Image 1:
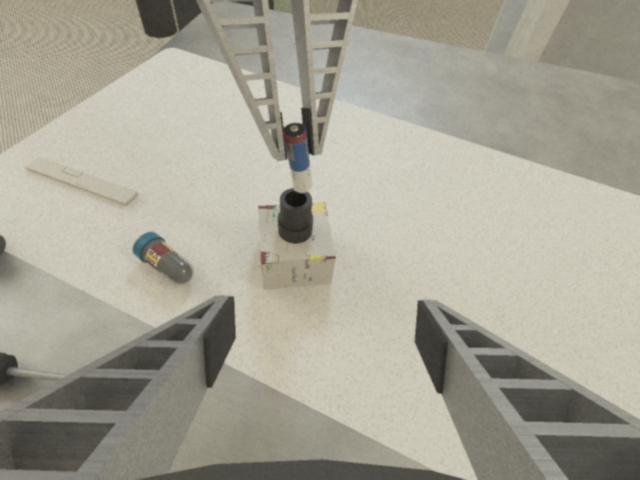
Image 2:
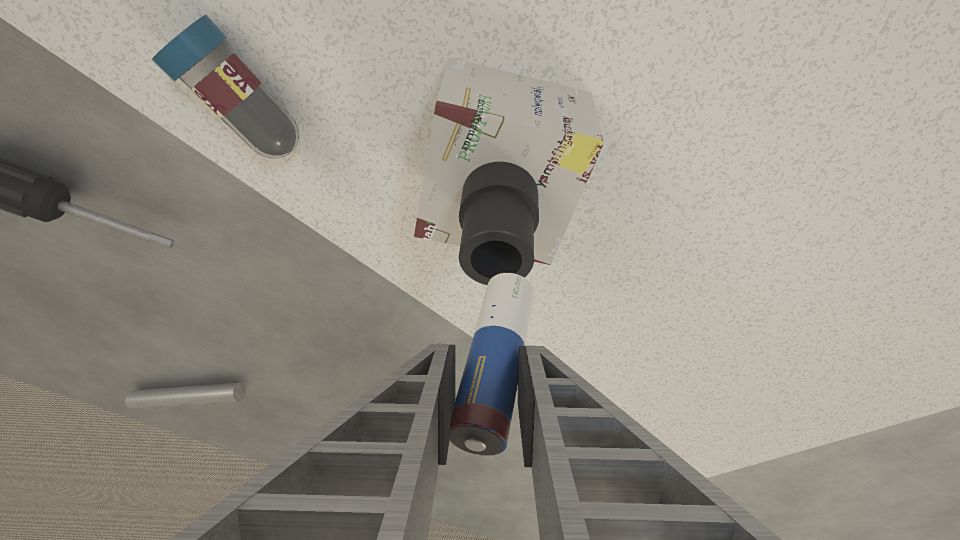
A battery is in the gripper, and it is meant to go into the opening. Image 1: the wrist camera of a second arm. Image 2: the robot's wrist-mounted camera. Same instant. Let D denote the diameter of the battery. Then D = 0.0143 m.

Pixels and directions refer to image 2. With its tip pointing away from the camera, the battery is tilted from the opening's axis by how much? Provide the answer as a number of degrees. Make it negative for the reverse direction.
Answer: 0
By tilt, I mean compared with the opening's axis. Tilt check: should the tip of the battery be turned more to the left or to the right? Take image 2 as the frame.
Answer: left
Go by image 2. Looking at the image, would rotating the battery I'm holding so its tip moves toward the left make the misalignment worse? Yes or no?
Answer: No
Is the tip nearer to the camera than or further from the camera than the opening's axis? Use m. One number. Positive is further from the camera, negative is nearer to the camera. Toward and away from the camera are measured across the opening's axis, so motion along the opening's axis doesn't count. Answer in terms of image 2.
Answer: 0.000
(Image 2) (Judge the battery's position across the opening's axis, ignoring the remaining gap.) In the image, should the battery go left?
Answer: Yes
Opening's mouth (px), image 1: (295, 198)
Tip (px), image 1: (302, 185)
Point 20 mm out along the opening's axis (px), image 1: (296, 178)
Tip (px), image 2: (510, 289)
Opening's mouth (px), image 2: (496, 260)
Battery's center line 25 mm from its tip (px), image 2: (495, 355)
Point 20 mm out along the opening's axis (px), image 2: (493, 306)
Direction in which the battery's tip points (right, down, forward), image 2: [0.21, -0.67, 0.71]
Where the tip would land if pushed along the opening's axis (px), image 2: (511, 261)
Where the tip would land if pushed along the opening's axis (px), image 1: (302, 197)
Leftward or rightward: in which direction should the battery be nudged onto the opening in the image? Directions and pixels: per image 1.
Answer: Leftward
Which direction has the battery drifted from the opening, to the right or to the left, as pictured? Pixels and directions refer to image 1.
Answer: It has drifted to the right.
